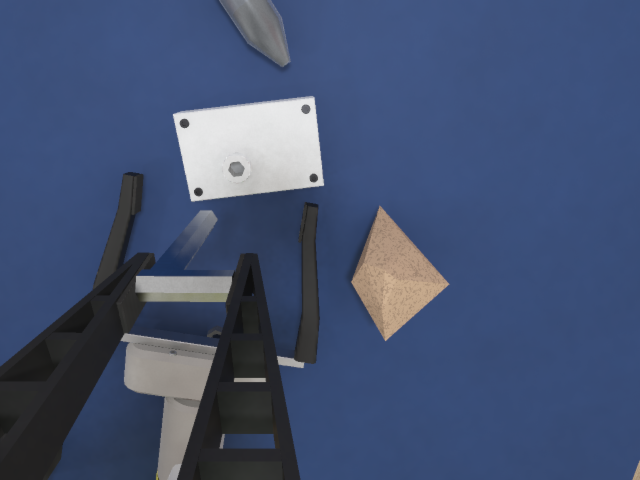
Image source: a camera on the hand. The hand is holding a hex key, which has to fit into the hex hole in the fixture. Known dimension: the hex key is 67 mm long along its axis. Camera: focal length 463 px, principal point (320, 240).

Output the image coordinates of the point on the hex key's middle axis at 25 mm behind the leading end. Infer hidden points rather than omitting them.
(191, 240)
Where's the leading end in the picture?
(207, 219)
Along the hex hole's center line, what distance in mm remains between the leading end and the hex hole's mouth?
Unclear from nearly end-on: probably 66 to 93 mm. A look from the side would settle it.
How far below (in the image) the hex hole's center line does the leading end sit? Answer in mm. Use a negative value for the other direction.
5.4
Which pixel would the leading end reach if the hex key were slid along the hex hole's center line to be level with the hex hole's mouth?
(230, 178)
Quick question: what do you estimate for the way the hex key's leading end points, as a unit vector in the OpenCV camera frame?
[0.00, -0.34, 0.94]
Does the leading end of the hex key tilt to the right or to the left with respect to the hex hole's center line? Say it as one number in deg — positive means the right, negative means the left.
3
